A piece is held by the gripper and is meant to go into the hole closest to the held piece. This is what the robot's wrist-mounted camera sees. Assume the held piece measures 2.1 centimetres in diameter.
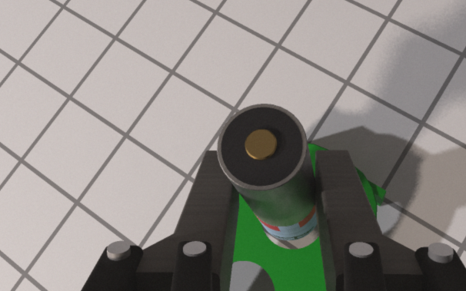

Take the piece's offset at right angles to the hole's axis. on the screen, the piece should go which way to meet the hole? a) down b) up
a

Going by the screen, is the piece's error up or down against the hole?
The error is up on the screen.

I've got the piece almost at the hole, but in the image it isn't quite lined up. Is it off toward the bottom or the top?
top

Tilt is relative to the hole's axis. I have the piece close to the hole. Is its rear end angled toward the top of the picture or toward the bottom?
Top
